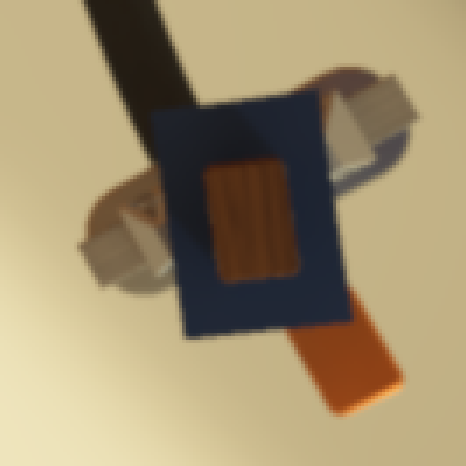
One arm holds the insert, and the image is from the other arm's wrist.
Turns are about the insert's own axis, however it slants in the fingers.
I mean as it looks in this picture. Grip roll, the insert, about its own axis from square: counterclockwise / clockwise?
clockwise
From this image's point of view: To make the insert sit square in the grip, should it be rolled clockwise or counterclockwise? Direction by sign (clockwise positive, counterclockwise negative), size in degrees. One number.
-21
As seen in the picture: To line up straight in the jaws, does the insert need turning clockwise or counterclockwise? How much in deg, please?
21° counterclockwise
